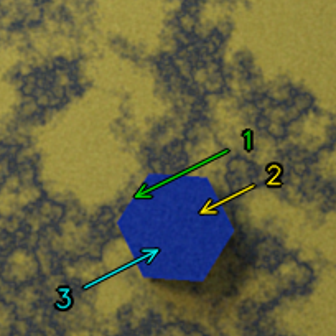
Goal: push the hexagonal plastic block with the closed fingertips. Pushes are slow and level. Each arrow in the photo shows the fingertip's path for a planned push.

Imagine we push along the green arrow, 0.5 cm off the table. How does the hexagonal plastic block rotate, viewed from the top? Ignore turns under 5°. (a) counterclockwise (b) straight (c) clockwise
a
